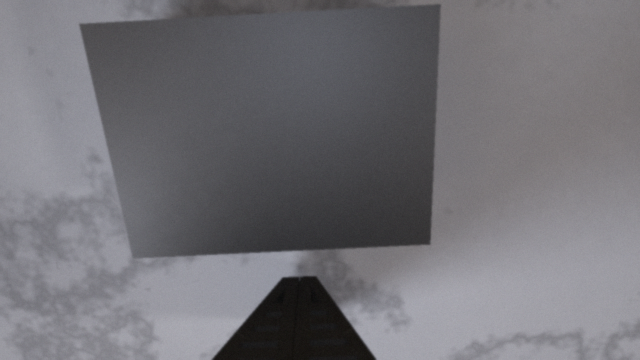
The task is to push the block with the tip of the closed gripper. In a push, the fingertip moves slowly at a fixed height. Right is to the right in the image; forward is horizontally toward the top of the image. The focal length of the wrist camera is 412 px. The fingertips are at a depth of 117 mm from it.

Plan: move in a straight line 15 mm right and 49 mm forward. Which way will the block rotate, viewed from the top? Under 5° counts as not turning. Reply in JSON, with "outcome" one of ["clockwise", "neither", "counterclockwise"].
{"outcome": "counterclockwise"}

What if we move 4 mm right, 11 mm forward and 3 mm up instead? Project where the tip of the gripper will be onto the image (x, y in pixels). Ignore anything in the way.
(313, 274)
